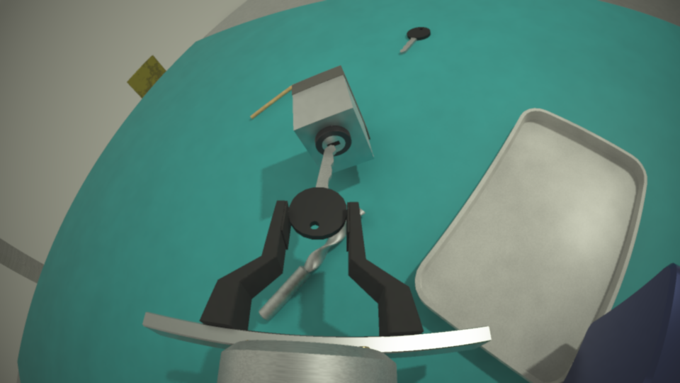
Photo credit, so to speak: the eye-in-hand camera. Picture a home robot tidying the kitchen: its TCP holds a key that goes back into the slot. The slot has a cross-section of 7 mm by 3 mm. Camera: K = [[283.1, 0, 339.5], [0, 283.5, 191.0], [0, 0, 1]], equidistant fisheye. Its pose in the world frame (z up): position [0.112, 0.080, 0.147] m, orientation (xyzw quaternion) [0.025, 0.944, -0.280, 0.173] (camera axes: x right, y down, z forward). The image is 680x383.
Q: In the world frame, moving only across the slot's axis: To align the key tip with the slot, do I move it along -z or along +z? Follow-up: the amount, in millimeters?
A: 0 mm

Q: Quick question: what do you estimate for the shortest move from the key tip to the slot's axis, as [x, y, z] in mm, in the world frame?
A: [-1.0, -0.2, -0.2]

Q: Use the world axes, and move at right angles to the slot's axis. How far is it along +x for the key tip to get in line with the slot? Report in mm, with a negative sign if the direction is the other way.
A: -1

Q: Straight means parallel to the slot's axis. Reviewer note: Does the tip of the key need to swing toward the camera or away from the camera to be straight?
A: The tip needs to swing 3° toward the camera.

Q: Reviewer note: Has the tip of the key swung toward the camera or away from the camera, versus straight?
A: The tip has swung 3° away from the camera.

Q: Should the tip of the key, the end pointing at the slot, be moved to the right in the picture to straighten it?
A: No

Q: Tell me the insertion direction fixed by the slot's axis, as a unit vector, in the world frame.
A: [0.20, -0.98, 0.00]

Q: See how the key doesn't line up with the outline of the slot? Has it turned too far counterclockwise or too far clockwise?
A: clockwise

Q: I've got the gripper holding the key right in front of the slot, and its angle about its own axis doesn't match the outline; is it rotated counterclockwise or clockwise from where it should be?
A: It's rotated 21° clockwise from where it should be.

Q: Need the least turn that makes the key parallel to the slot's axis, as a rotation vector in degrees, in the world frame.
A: [-6, -1, 14]
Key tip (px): (332, 146)
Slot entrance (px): (333, 144)
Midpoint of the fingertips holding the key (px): (318, 212)
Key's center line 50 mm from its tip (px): (314, 228)
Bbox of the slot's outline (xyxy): [326, 140, 340, 148]
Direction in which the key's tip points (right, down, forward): [0.13, -0.78, 0.61]
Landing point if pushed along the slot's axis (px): (331, 144)
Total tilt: 16 deg
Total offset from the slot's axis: 1 mm
